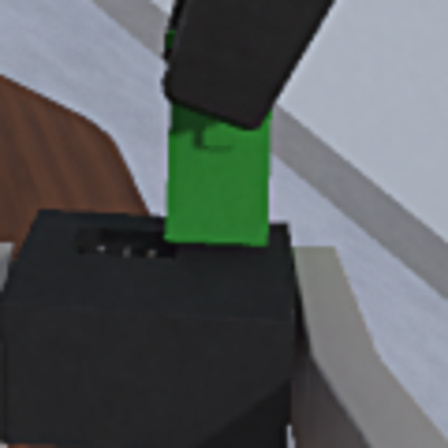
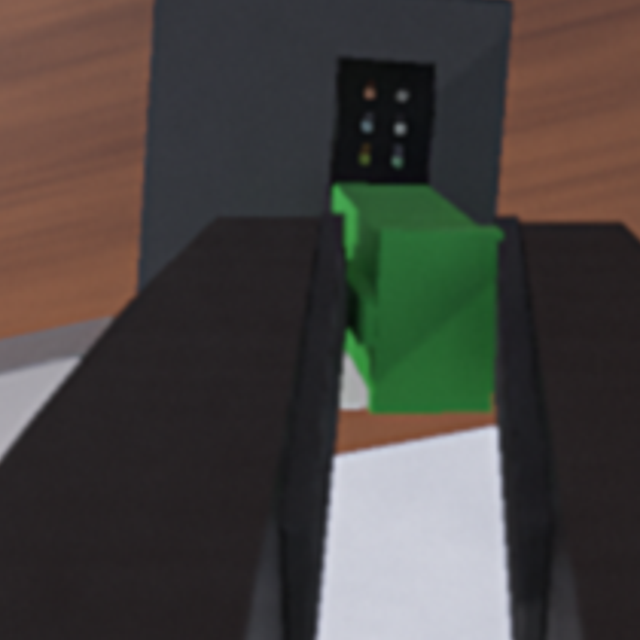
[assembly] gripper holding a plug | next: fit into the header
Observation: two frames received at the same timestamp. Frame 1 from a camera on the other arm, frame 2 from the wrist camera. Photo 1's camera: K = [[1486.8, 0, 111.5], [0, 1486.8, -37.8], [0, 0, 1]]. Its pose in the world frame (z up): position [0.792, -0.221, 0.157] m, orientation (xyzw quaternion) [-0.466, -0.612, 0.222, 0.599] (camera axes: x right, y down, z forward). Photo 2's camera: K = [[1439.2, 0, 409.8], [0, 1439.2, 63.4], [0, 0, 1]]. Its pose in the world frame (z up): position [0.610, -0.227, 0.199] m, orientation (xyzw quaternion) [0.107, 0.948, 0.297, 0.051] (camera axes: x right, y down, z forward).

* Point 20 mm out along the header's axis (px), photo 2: [378, 162]

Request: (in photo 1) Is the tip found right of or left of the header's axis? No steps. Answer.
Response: Right
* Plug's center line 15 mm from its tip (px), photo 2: [410, 291]
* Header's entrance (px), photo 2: [383, 129]
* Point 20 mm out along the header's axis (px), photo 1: [130, 81]
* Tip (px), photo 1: [216, 239]

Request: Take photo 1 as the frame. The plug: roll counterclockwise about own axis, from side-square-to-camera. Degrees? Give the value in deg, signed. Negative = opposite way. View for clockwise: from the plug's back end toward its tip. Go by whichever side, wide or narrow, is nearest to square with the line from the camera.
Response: 0

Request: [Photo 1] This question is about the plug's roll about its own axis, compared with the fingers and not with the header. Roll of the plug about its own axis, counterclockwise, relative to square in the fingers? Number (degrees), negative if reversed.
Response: -2

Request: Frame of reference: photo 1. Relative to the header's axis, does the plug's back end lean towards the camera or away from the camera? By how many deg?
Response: 11° away

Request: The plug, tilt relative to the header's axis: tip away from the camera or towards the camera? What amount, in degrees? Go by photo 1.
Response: 11° towards

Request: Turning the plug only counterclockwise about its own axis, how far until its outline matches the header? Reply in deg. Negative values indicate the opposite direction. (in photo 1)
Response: -1
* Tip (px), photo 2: [377, 251]
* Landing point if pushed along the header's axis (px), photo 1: [216, 246]
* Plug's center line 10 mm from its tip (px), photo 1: [219, 155]
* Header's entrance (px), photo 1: [126, 242]
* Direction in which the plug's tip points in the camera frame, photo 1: [-0.04, 1.00, -0.04]
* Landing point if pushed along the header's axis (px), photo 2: [378, 249]
